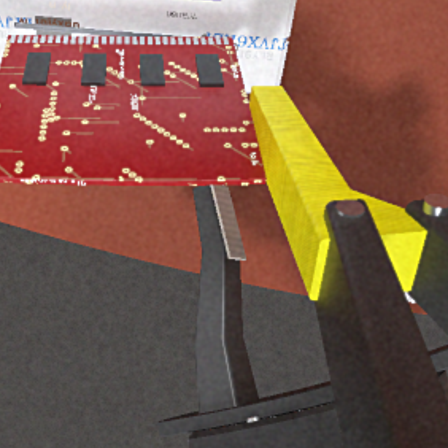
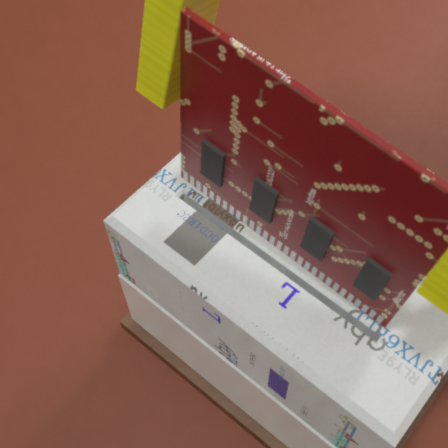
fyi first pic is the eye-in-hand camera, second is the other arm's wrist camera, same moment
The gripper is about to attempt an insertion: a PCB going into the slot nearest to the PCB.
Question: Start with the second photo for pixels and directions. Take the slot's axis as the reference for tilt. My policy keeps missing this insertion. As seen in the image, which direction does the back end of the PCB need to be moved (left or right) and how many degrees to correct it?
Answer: Left, 4.4 degrees
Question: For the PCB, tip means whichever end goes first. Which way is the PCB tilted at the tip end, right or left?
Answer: Left
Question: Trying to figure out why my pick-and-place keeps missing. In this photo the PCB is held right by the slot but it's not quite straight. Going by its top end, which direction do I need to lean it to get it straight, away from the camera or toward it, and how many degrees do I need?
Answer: Away from the camera, 2.9°
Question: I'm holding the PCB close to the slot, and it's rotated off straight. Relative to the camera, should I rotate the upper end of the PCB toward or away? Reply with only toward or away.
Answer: away
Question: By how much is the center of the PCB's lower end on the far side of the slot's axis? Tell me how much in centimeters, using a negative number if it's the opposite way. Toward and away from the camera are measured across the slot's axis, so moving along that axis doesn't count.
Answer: 0.16
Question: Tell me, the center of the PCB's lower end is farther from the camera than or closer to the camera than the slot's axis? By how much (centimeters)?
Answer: farther, 0.16 cm
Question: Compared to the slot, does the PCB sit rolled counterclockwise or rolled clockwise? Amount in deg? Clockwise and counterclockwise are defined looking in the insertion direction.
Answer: counterclockwise, 1.6 deg
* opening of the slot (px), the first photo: [121, 35]
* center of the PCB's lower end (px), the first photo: [120, 38]
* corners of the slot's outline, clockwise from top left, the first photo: [15, 23], [229, 41], [228, 47], [16, 29]
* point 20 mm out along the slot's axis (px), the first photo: [113, 78]
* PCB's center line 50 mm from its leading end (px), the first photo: [118, 169]
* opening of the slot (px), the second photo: [274, 262]
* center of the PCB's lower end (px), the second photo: [280, 247]
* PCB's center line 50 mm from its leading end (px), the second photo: [318, 117]
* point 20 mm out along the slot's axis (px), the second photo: [279, 217]
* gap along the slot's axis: 0.45 cm
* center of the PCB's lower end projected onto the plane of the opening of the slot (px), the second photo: [279, 256]
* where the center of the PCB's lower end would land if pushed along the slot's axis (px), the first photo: [121, 29]
